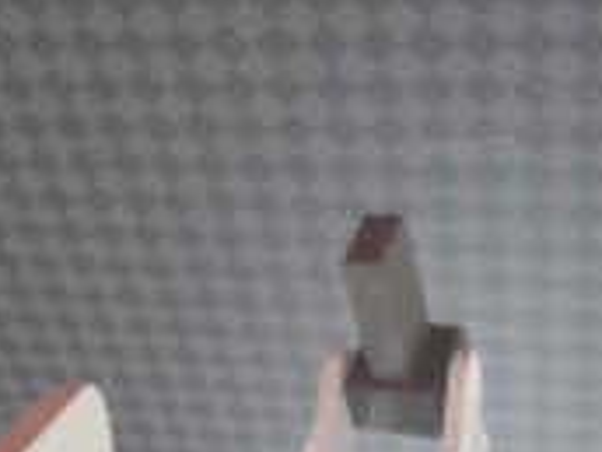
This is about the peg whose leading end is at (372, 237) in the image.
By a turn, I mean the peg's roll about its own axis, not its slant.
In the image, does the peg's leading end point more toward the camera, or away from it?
toward
